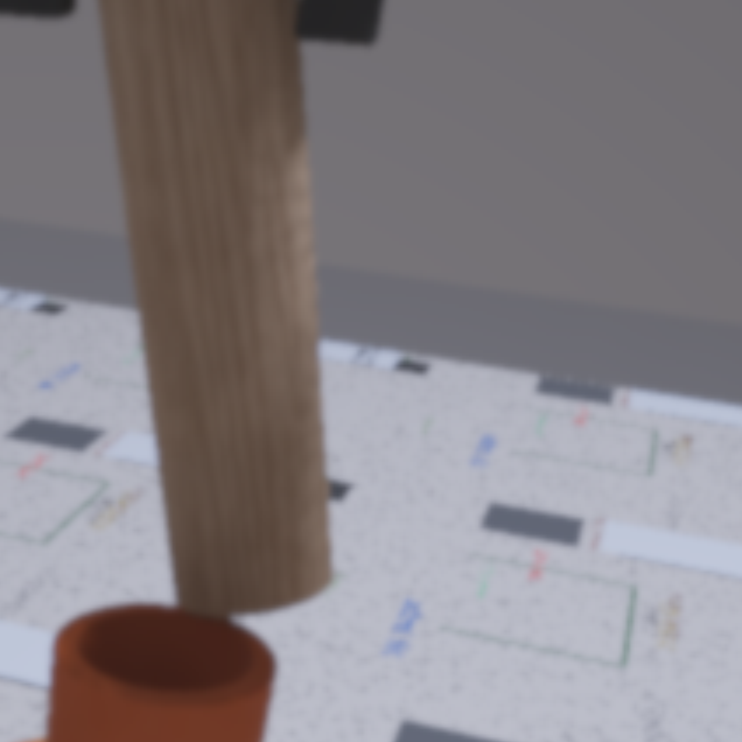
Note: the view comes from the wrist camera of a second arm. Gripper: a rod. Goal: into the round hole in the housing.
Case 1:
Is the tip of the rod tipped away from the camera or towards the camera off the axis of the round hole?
towards
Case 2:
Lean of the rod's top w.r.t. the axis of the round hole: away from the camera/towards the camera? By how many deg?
away, 2°
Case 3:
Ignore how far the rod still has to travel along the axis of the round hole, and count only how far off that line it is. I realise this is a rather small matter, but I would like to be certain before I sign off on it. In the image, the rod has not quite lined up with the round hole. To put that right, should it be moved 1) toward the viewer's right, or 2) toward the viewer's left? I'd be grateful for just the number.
2
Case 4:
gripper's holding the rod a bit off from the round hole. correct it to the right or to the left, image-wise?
to the left
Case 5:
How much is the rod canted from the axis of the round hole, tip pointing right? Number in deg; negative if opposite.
14
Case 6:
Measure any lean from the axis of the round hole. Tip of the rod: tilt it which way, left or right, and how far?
14° to the left
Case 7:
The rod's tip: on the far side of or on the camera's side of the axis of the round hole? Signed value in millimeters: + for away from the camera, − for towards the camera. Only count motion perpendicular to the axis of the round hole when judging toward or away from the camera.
17.7
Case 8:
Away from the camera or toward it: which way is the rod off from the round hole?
away
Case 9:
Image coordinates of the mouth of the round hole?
[164, 649]
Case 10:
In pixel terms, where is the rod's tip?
[253, 585]
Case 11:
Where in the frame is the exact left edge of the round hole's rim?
[77, 638]
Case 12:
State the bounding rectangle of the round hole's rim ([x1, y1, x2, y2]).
[76, 611, 253, 691]
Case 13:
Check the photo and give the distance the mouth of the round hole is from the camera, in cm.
18.8 cm
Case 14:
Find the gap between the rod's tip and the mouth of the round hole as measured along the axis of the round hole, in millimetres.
2.9 mm
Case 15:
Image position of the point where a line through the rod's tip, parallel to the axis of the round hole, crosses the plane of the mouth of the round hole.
[250, 604]
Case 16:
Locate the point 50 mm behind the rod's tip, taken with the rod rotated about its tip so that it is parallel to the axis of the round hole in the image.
[317, 191]
